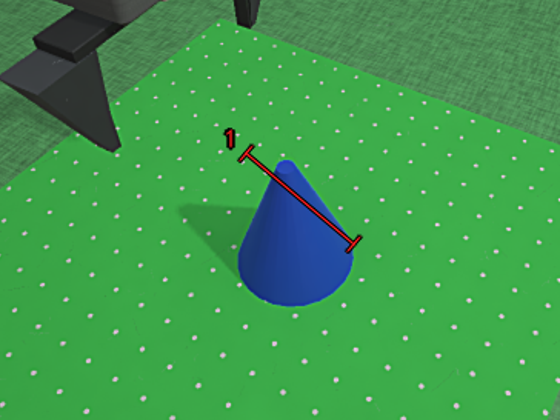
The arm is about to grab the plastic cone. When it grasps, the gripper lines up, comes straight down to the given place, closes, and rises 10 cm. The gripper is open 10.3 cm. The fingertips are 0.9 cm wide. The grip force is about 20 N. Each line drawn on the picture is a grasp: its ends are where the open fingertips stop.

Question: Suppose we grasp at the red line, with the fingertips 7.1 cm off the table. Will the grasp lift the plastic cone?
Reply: Yes
